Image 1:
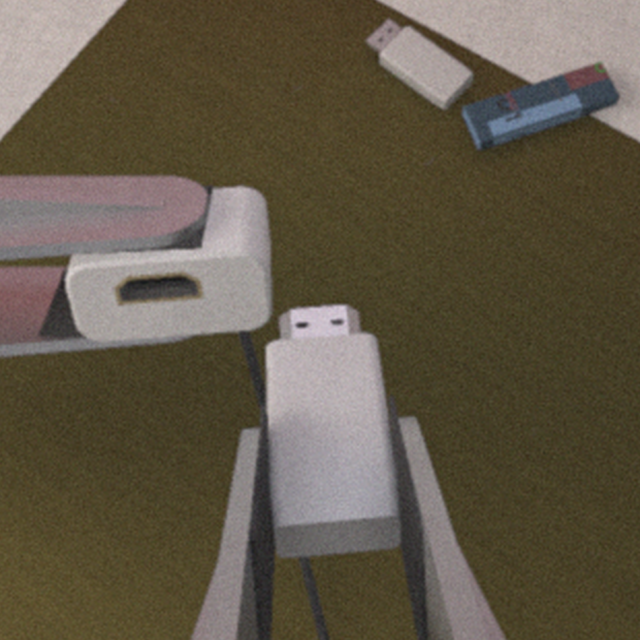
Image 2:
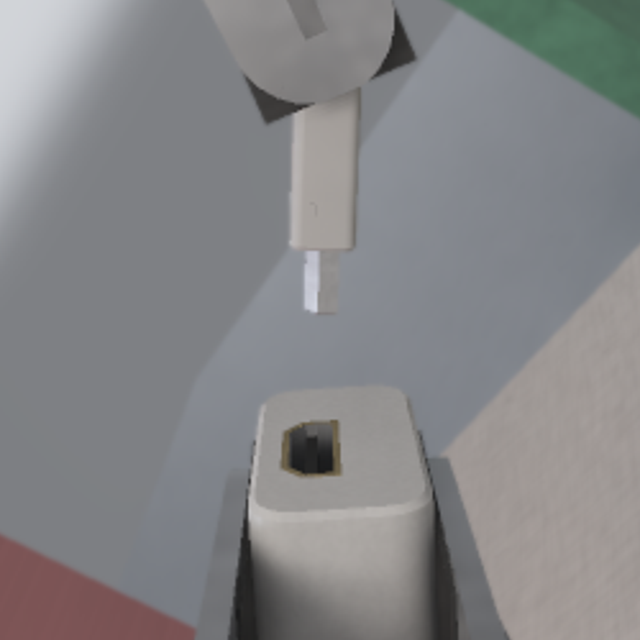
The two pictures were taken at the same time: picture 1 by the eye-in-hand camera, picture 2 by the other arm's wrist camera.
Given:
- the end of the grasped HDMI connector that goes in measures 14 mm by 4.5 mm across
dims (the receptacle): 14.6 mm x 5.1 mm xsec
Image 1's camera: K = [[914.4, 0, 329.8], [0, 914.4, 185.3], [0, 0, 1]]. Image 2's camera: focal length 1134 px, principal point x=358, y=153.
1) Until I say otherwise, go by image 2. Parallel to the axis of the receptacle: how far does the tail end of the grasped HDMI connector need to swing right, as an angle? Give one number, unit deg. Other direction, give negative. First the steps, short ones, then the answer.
Tip at x=320, y=300
20 mm back along its center line: x=324, y=158
If it were straight, that would be at x=312, y=158
The difference has a component of 12.3 px right
At about 7.31 px/mm, that's 12.3 / 7.31 = 1.7 mm
Its tail end leans asin(1.7 / 20) = 5° that way, so its tip points left
Answer: -5
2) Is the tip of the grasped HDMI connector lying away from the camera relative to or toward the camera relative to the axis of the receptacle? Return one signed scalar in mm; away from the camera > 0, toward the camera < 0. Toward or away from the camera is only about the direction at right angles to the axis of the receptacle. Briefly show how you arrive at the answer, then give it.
Image 2: tip at x=320, y=300, receptacle at x=310, y=448
Image 1: tip at x=318, y=315, receptacle at x=158, y=288
Let g be the gap along the axis, d the offset away from image 2's camera, and s the offset to the right in image 2
s ≈ 2.3 mm
In image 2 it looks 19.7 mm out along the axis: 0.93 g + 0.38 d = 19.7
In image 1 it looks 28.9 mm across the axis (right is positive): 0.96 d + 0.27 s = 28.9
Solving: g = 9.1 mm, d = 29.5 mm
Answer: +29.5
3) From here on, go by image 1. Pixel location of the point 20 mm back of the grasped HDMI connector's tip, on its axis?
x=326, y=403
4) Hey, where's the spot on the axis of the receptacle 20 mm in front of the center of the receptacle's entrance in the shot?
x=147, y=363
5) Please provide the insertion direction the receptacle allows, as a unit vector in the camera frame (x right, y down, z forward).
[-0.07, -0.54, 0.84]
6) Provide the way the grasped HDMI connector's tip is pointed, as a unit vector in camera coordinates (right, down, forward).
[-0.07, -0.61, 0.79]
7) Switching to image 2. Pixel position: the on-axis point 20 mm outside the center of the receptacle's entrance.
x=300, y=278
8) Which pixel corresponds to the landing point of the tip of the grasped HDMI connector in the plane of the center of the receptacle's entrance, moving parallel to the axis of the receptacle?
x=324, y=365
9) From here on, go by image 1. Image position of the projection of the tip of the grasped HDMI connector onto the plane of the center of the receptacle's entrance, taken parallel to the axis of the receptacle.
x=315, y=282
